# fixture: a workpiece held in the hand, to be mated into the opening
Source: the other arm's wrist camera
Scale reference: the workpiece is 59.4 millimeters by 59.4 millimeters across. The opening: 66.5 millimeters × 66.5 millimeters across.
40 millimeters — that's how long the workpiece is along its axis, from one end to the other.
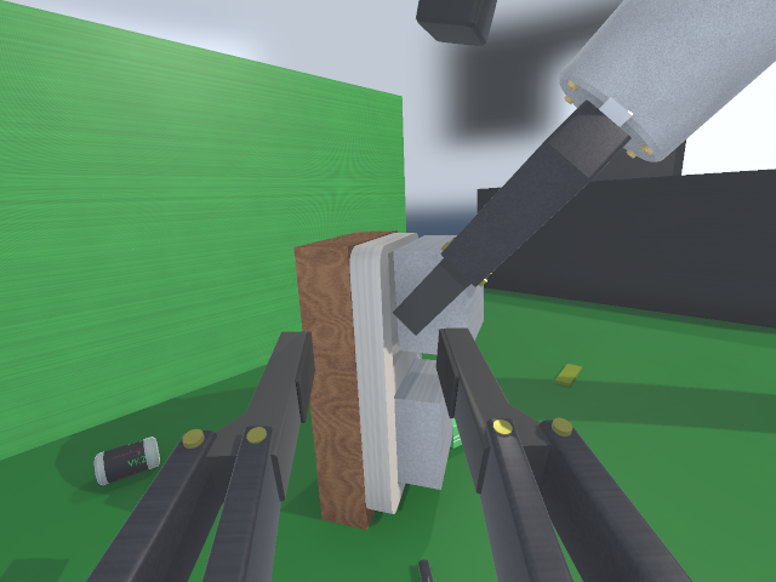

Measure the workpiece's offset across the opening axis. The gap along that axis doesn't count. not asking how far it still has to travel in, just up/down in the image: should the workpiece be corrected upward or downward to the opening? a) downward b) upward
a
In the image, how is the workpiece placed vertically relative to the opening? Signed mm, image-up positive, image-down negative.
+6.2 mm
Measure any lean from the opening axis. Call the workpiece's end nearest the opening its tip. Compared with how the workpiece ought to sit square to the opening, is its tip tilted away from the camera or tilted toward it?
Away from the camera
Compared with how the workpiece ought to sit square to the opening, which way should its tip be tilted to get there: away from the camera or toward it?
Toward it
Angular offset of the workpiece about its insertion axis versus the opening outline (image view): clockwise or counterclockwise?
counterclockwise
